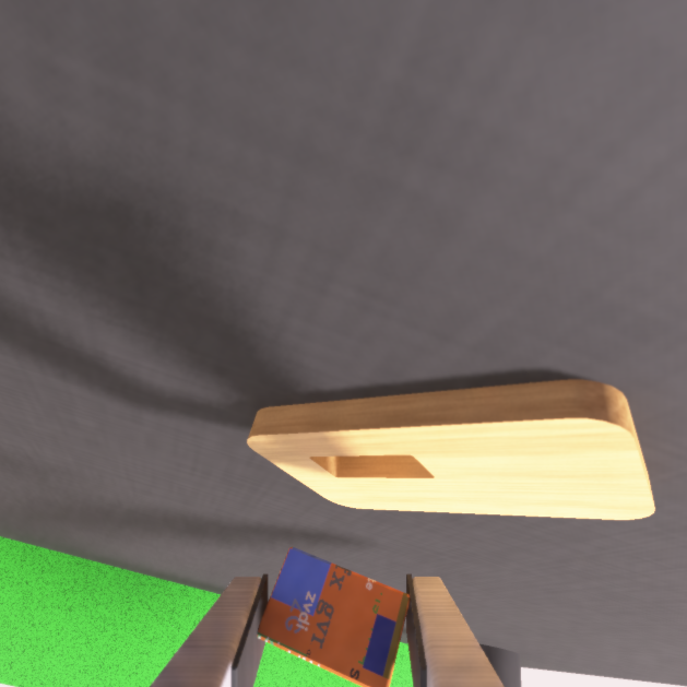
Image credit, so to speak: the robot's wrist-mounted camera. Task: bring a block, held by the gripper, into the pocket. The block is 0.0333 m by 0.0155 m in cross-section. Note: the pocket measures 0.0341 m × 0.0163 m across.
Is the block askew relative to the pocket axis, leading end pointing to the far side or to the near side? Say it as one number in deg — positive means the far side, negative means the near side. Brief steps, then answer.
If it were straight, the block would be seen about 82° from end-on
It's seen about 85° from end-on
Its back end leans 85 - 82 = 3° to the far side, so its leading end points to the near side
Answer: -3

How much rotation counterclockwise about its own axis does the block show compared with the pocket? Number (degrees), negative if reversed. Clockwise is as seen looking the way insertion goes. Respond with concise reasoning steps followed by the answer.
Across its leading end, its midline runs from [295, 550] to [407, 596]
Matched to the pocket, that would run from [305, 557] to [401, 591]
So it's rolled about 29° clockwise
Answer: -29

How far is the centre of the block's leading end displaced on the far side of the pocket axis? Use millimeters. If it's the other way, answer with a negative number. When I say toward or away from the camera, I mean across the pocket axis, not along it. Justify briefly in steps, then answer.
Leading end at [349, 573], pocket at [370, 467]
Gap along the axis ≈ 25.4 mm
Pushed straight in, it lands at [366, 477]
Its miss has a component of 10.5 px to the far side
Scale that way ≈ 1.12 px/mm
Offset = 10.5 / 1.12 = 9.4 mm
Answer: 9.4
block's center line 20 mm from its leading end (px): [321, 664]
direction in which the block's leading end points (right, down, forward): [0.33, -0.75, 0.58]
